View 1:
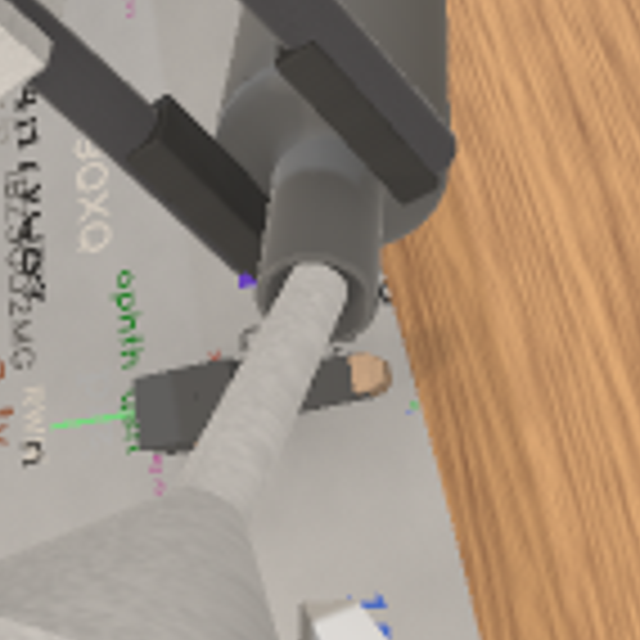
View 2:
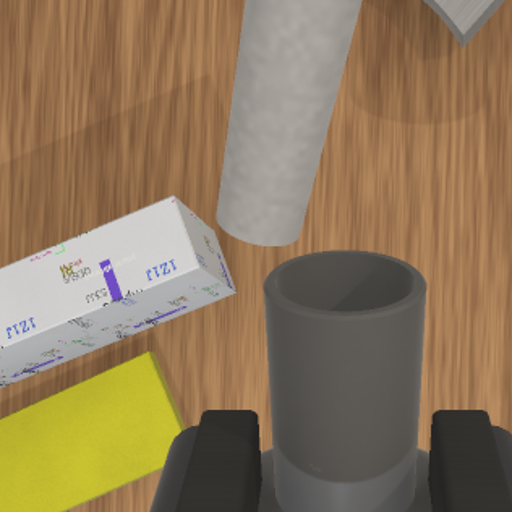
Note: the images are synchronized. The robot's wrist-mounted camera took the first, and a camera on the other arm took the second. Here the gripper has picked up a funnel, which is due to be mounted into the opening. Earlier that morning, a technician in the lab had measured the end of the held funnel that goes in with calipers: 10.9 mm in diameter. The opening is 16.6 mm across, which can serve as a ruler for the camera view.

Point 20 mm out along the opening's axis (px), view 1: [305, 393]
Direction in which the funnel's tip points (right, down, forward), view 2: [-0.24, 0.74, 0.63]
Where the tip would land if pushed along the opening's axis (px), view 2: [263, 317]
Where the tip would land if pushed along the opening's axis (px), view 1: [324, 238]
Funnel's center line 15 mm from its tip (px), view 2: [287, 77]
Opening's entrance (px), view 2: [345, 280]
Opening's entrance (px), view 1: [316, 302]
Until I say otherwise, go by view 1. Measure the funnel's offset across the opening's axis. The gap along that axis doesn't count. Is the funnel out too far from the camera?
No
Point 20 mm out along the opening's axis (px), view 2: [345, 104]
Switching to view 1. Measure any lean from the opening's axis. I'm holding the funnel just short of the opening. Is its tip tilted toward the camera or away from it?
Toward the camera.
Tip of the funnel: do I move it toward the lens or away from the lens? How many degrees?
Away from the lens, 5°
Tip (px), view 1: [319, 285]
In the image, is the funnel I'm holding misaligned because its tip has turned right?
Yes
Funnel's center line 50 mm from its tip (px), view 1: [184, 559]
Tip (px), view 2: [258, 224]
